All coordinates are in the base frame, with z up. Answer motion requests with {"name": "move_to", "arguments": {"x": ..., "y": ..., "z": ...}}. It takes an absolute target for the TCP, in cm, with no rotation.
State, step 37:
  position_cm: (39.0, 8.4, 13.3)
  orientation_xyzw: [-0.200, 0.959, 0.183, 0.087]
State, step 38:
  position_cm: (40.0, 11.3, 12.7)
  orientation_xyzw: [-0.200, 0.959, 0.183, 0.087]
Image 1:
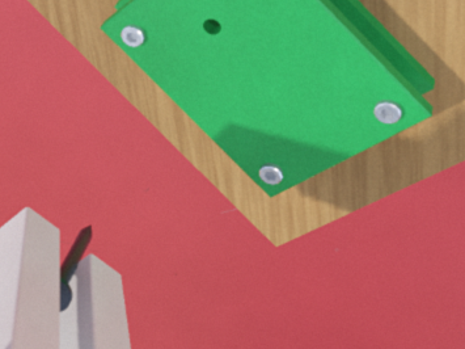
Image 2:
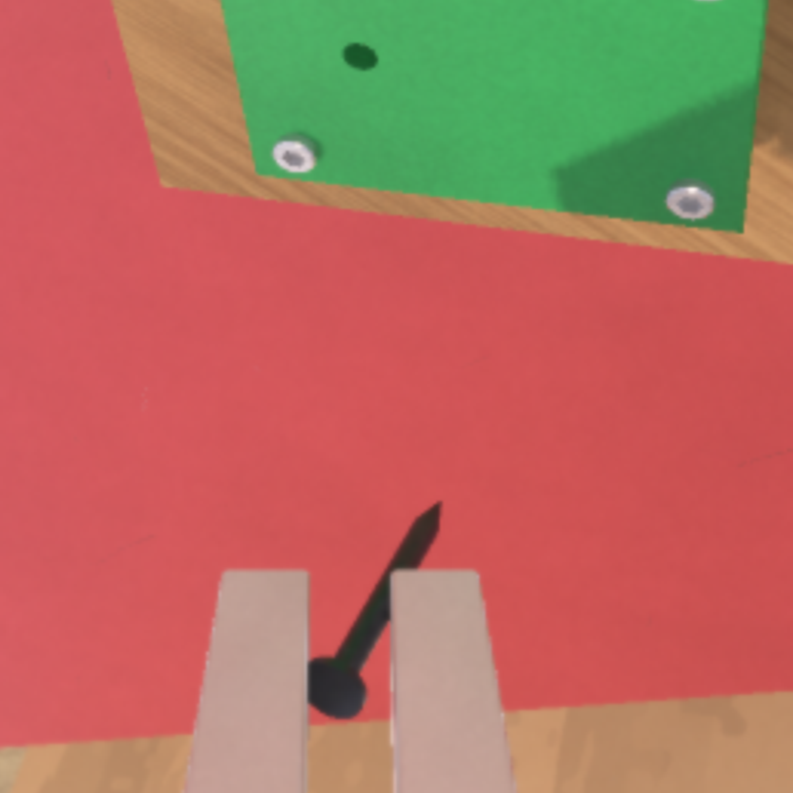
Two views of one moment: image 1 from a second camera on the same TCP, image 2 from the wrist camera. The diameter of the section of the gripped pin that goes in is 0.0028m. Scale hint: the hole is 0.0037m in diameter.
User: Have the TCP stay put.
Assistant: {"name": "move_to", "arguments": {"x": 40.0, "y": 11.3, "z": 12.7}}
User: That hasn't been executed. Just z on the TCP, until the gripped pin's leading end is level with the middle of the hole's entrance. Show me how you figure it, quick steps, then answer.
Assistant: Now at (40.0, 11.3, 12.7)
Move by (0.0, 0.0, -2.7)
x: 40.0 + 0.0 = 40.0
y: 11.3 + 0.0 = 11.3
z: 12.7 - 2.7 = 10.0
Answer: {"name": "move_to", "arguments": {"x": 40.0, "y": 11.3, "z": 10.0}}
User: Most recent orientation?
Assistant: [-0.200, 0.959, 0.183, 0.087]
